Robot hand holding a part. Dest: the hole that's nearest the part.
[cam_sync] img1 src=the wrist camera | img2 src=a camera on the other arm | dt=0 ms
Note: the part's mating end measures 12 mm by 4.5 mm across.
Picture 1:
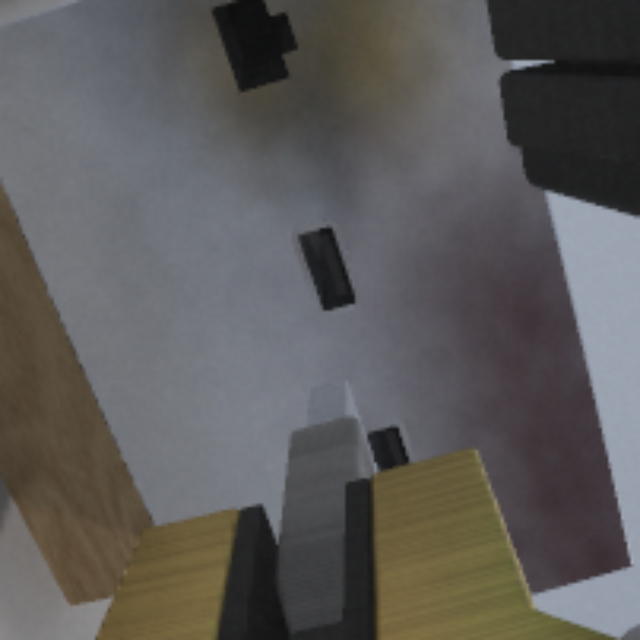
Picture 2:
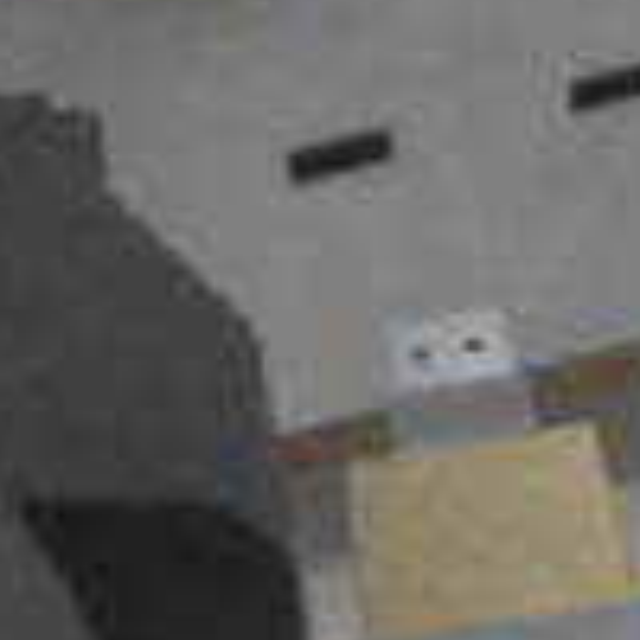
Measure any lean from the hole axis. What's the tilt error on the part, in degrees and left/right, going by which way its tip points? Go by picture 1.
2° right
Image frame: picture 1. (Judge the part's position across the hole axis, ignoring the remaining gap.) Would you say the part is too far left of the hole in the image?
No
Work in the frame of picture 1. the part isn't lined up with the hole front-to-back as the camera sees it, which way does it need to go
forward, toward the camera
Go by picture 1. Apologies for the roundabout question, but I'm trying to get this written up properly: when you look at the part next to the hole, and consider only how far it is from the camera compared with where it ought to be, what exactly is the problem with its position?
It's too far from the camera
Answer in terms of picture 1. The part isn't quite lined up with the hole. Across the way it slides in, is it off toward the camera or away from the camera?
away
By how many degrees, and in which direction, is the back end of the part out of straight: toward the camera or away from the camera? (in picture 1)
7°, toward the camera
